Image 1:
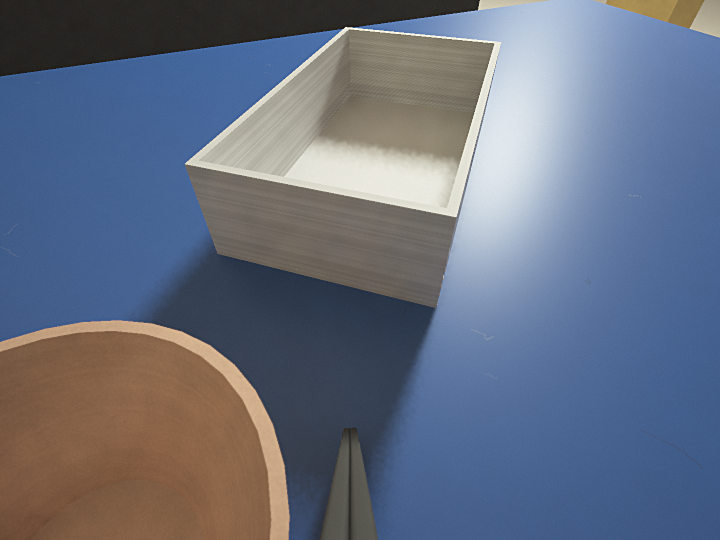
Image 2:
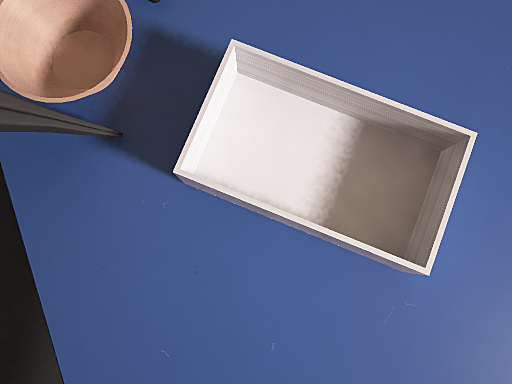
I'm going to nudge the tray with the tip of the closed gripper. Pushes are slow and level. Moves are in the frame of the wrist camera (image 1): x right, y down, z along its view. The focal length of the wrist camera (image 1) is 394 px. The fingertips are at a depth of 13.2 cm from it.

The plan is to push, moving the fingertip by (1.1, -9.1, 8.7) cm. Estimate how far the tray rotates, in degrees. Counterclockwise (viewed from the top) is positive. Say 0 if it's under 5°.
0
